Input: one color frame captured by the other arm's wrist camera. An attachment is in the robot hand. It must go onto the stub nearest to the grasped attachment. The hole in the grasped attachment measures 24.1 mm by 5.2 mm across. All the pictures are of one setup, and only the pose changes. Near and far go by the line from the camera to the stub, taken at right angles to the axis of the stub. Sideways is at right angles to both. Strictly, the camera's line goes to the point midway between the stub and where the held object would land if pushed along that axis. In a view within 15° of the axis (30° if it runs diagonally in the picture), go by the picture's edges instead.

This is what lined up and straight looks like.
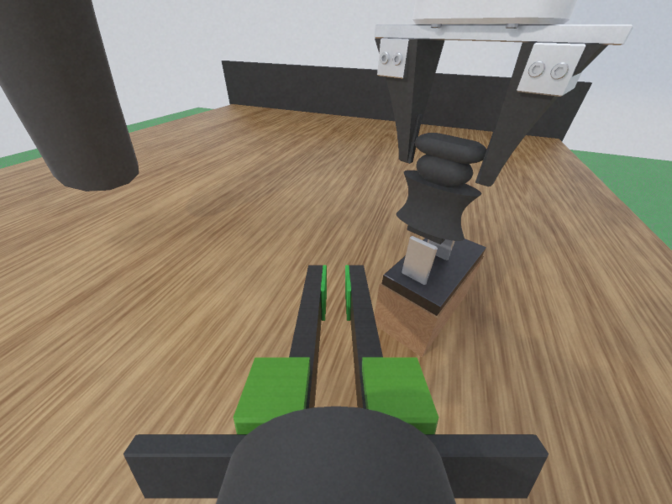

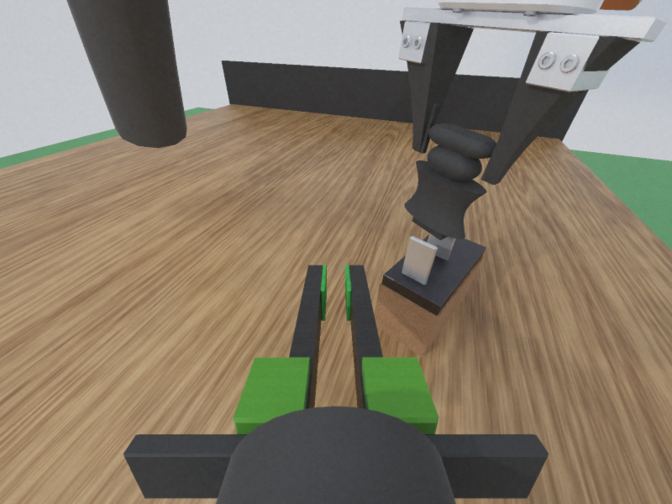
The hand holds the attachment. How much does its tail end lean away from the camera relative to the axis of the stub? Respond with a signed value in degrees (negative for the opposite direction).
-0.4
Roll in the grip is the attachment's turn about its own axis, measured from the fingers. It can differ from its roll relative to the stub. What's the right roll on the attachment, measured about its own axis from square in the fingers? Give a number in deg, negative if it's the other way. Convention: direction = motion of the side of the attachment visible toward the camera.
-1.7
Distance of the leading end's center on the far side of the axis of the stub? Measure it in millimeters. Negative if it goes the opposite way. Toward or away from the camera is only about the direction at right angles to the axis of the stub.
1.5
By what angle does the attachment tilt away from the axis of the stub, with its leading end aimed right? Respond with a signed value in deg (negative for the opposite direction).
-3.6
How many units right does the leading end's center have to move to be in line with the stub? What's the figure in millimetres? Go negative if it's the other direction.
-1.4
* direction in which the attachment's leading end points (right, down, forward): [-0.08, 0.76, 0.64]

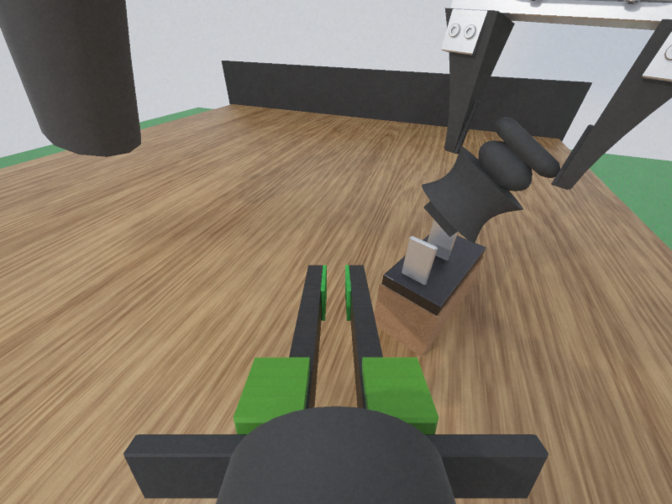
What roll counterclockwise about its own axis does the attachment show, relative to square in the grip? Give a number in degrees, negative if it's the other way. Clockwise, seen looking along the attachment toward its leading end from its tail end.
2.9
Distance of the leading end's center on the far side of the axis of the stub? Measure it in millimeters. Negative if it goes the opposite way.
-2.5
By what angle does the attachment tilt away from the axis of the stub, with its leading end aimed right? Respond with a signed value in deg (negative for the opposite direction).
-31.5
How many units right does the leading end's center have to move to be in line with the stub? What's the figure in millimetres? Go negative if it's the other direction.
-5.9
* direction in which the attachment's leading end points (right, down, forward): [-0.52, 0.56, 0.65]

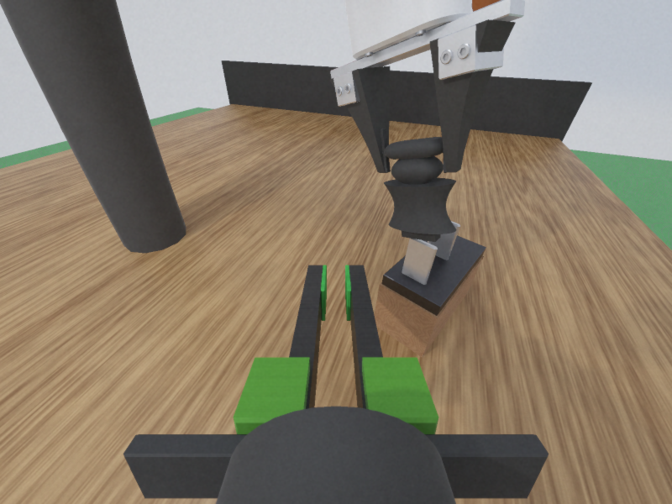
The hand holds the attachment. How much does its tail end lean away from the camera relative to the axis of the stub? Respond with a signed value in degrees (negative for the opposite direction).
6.6
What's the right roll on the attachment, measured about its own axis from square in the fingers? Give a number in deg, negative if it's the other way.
3.2
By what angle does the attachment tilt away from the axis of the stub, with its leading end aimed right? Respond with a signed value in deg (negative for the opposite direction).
16.1
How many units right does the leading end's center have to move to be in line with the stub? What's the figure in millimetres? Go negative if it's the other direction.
3.0
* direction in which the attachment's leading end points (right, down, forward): [0.19, 0.88, 0.43]
